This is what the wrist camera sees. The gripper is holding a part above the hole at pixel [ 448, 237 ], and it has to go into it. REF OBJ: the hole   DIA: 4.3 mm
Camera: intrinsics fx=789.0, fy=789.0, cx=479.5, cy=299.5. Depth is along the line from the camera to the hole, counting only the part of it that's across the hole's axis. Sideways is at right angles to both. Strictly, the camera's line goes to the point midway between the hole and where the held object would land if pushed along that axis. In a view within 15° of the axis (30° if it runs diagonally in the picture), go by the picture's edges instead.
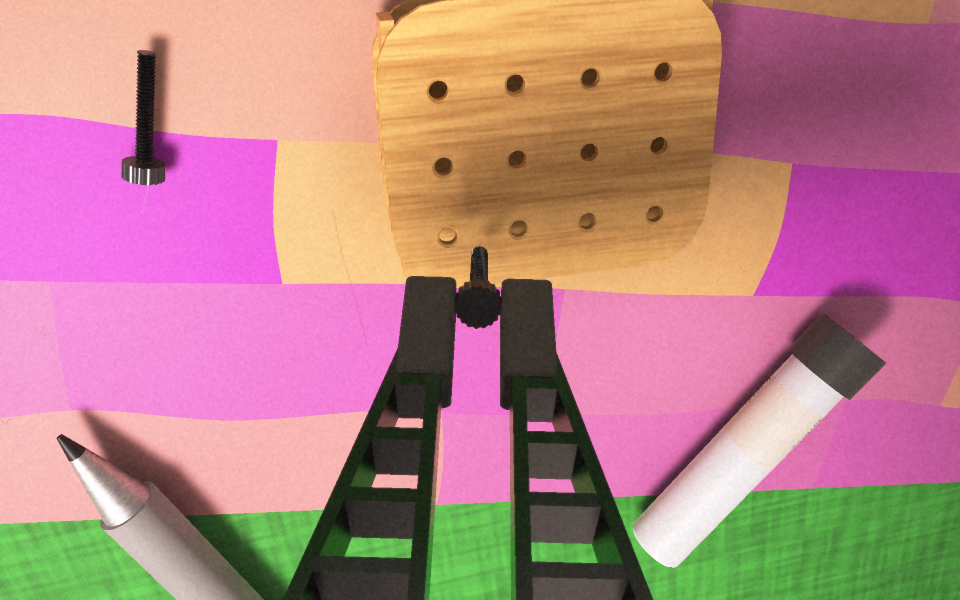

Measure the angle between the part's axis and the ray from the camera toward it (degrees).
22°

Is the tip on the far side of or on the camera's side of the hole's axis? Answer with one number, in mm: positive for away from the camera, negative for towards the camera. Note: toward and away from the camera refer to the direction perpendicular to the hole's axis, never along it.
4

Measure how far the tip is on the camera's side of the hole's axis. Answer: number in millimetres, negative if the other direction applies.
-4

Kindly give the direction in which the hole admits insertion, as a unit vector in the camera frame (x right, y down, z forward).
[-0.18, -0.44, 0.88]

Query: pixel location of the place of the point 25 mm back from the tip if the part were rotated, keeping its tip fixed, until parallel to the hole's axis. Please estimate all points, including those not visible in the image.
(501, 300)

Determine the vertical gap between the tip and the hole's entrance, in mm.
7 mm

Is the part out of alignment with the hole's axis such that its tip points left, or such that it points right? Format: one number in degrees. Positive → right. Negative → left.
10

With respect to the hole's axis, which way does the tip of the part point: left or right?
right

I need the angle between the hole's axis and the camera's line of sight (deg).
24°

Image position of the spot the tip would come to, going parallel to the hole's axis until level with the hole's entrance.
(474, 242)

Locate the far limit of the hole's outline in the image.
(451, 244)

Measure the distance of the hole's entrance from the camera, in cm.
19.0 cm

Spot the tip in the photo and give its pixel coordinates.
(479, 253)

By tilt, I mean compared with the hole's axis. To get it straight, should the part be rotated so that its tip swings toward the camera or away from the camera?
Toward the camera
